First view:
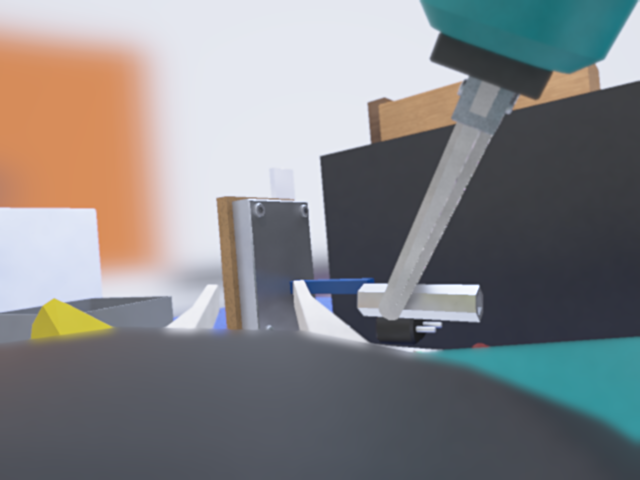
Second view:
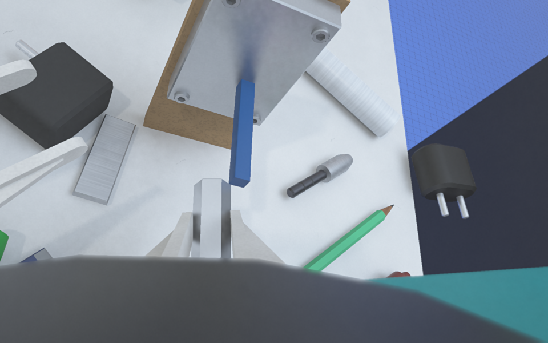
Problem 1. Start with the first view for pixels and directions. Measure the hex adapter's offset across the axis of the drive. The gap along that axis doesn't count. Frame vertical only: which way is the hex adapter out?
Toward the bottom
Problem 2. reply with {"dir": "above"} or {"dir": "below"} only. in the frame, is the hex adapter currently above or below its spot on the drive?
{"dir": "below"}
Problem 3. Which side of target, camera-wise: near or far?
Near.
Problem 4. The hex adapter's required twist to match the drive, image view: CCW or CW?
CW
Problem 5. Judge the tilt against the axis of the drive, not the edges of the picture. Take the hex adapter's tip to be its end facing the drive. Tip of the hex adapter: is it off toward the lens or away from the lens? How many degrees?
Toward the lens, 5.0°
